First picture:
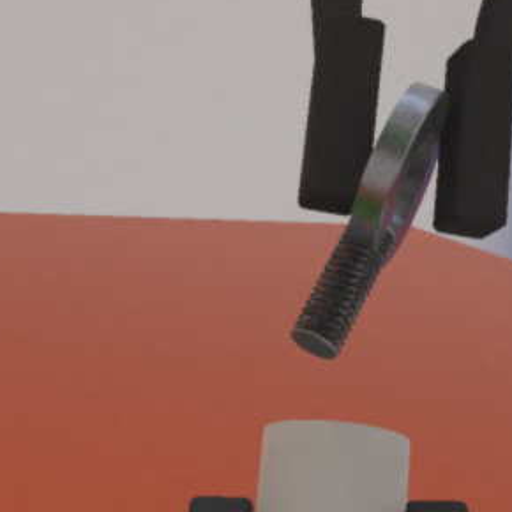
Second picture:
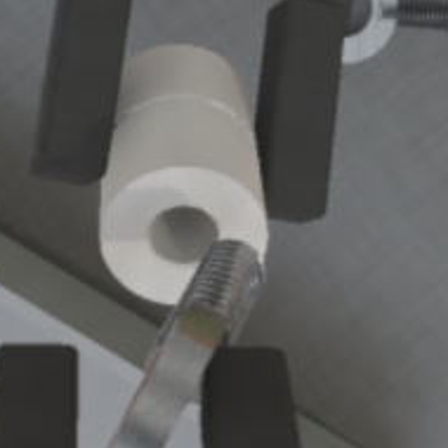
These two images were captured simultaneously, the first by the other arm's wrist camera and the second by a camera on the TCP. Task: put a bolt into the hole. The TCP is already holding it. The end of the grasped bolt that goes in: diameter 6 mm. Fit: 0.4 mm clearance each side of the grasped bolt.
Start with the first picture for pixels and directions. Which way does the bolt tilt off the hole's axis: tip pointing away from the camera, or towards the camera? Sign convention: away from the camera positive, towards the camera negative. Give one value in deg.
-6
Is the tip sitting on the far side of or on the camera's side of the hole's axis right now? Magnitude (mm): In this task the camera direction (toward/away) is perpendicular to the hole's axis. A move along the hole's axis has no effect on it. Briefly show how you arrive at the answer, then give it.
The first picture: tip at (313, 345), hole at (336, 436)
The second picture: tip at (236, 264), hole at (183, 237)
Let g be the gap along the axis, d the offset away from the first picture's camera, and s the offset to the right in the first picture
s ≈ -3.4 mm
In the first picture it looks 9.4 mm out along the axis: 0.98 g - 0.19 d = 9.4
In the second picture it looks 2.7 mm out along the axis: 0.59 g + 0.76 d - 0.26 s = 2.7
Solving: g = 8.7 mm, d = -4.4 mm
Answer: camera's side, 4.4 mm
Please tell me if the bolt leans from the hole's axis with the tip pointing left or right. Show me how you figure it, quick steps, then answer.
Tip at (313, 345)
30 mm back along its center line: (420, 135)
If it were straight, that would be at (334, 101)
The difference has a component of 88.9 px right
At about 8.34 px/mm, that's 88.9 / 8.34 = 10.7 mm
Its back end leans asin(10.7 / 30) = 21° that way, so its tip points left
Answer: left
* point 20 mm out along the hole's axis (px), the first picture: (350, 264)
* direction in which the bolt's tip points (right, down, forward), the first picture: [-0.44, 0.78, -0.45]
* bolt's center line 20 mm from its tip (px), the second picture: (159, 406)
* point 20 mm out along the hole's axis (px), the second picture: (192, 377)
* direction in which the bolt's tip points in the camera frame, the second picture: [0.37, -0.38, 0.85]
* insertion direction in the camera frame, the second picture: [0.00, -0.41, 0.91]
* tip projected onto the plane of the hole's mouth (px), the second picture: (230, 208)
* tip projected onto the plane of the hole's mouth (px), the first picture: (306, 425)
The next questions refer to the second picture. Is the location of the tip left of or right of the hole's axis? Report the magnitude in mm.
right, 4.7 mm
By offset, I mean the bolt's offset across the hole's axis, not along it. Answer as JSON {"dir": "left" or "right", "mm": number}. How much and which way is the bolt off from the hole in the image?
{"dir": "right", "mm": 4.7}
